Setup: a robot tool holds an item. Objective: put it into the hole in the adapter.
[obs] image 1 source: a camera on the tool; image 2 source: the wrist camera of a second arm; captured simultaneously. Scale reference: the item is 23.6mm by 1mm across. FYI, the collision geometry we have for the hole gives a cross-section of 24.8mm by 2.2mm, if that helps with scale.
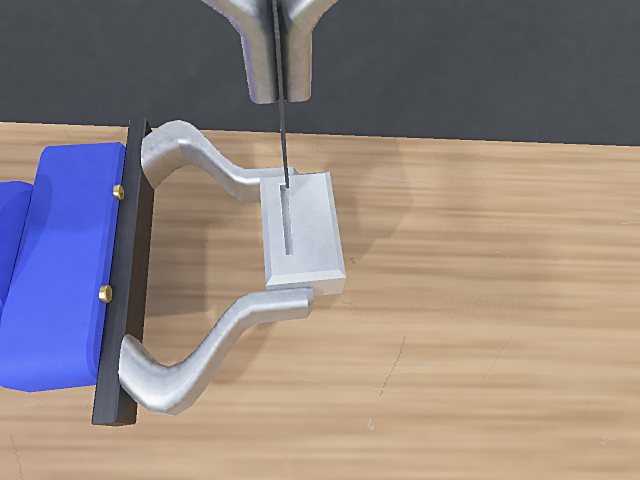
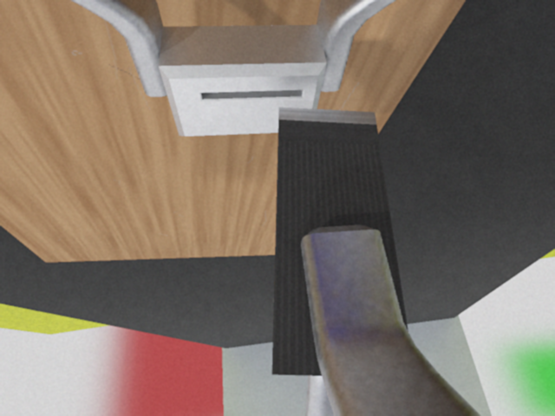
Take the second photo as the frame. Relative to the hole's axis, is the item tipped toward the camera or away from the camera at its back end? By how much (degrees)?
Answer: 1 degree toward
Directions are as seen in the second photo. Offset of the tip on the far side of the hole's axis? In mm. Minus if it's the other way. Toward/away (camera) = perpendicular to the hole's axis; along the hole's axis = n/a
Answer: 4.7
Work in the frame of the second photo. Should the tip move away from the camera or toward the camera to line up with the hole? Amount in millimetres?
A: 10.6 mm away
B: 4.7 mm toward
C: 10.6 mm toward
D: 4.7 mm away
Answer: B
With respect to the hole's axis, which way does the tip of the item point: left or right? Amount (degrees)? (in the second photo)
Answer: 7 degrees right
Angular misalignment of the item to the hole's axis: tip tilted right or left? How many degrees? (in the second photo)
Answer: 7 degrees right
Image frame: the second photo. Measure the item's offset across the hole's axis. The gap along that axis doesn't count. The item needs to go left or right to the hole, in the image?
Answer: Left
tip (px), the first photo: (284, 160)
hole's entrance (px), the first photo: (286, 217)
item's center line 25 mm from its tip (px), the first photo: (281, 109)
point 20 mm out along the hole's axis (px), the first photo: (282, 179)
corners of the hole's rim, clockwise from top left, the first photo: (279, 184), (286, 183), (293, 253), (285, 254)
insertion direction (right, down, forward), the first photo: [-0.03, 0.45, 0.89]
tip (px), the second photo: (326, 111)
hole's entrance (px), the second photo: (252, 95)
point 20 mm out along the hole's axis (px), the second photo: (258, 161)
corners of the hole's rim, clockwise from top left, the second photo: (200, 93), (303, 90), (302, 97), (202, 100)
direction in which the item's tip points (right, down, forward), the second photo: [0.02, -0.88, 0.48]
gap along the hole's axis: 4.8 mm
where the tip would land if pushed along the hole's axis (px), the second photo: (323, 97)
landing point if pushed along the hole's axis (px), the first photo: (285, 170)
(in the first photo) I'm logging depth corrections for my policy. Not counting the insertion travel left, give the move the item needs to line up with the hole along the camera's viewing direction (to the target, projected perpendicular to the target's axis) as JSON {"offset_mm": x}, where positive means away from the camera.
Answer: {"offset_mm": -17.9}
